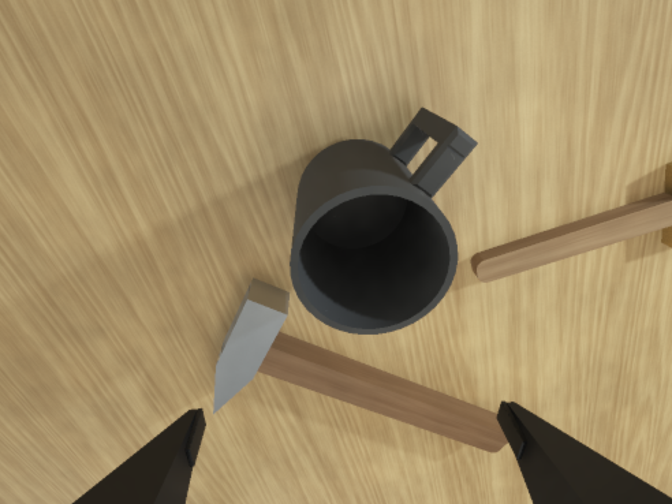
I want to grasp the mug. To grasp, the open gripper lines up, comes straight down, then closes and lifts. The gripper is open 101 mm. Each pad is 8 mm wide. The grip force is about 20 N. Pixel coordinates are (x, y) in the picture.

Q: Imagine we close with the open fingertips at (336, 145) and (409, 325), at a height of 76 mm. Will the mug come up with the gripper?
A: Yes.
